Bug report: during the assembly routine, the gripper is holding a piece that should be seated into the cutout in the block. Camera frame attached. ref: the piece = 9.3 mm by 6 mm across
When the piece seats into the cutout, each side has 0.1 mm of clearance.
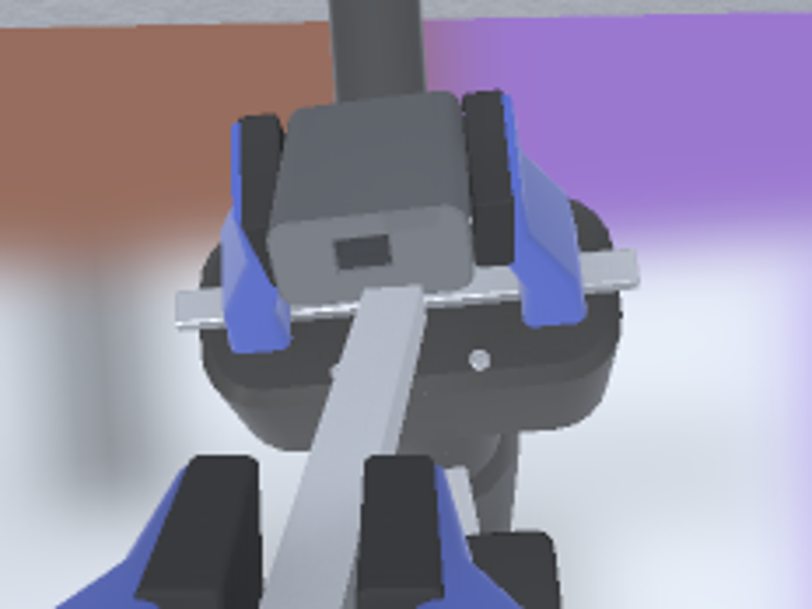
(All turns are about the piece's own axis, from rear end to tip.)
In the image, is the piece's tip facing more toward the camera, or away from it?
Away
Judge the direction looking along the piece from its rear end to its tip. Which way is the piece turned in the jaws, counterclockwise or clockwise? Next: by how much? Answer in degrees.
Counterclockwise, 8 degrees
